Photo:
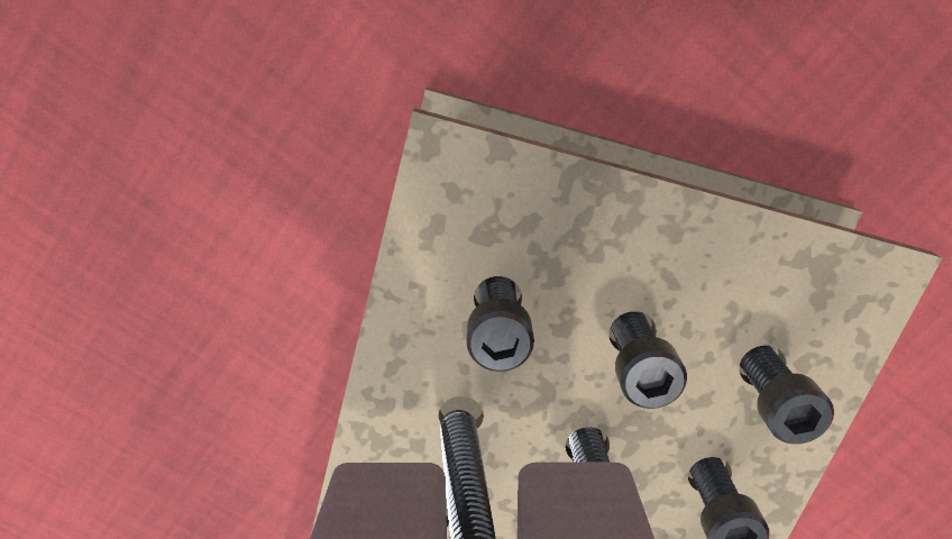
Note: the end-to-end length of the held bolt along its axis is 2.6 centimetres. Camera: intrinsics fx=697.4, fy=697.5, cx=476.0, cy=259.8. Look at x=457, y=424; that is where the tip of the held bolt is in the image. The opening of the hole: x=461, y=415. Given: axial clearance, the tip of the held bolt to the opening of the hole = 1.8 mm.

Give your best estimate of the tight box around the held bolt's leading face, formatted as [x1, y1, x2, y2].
[440, 409, 475, 439]

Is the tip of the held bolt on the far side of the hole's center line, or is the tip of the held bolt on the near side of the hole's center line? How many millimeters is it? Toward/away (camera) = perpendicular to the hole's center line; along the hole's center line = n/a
0.1 mm to the near side

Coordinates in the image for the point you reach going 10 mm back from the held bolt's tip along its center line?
x=465, y=483

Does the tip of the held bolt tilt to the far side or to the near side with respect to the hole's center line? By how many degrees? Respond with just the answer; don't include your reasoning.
0.7° to the far side

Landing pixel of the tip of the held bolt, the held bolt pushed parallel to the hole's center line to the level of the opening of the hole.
x=458, y=415

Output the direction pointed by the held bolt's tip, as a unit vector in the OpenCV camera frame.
[-0.10, -0.35, 0.93]

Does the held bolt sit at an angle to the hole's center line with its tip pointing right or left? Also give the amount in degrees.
6.2° left

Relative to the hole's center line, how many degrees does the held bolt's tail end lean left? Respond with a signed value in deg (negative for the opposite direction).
-6.2

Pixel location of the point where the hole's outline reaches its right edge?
x=483, y=416
